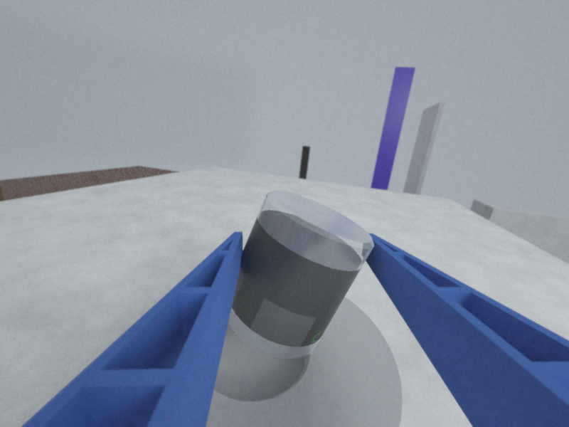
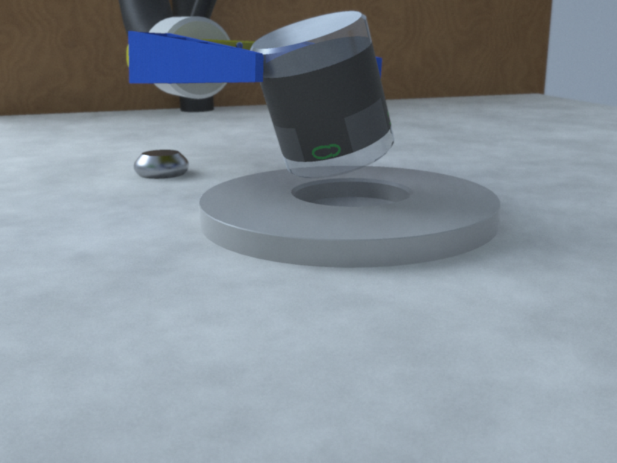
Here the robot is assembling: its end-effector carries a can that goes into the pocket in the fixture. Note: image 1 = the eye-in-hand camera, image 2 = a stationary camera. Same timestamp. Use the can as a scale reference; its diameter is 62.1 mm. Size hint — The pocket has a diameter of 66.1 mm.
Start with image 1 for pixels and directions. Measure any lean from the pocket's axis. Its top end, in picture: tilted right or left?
right

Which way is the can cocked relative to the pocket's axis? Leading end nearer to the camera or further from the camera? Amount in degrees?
nearer, 0.7 degrees
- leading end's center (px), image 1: (270, 315)
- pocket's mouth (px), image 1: (255, 344)
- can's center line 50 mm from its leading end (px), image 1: (304, 246)
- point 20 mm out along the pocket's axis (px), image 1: (257, 318)
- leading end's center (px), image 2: (340, 154)
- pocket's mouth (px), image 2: (351, 191)
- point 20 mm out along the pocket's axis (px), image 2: (351, 156)
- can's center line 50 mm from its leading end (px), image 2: (317, 68)
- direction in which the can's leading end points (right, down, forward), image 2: [0.27, 0.86, 0.43]
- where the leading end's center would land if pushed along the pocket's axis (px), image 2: (340, 193)
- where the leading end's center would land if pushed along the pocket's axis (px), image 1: (268, 344)

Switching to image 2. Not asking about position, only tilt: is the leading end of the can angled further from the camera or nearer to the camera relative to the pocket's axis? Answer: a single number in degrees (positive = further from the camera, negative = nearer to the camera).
10.7

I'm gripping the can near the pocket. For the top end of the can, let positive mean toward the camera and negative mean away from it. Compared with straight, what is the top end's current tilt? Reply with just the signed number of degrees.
10.7
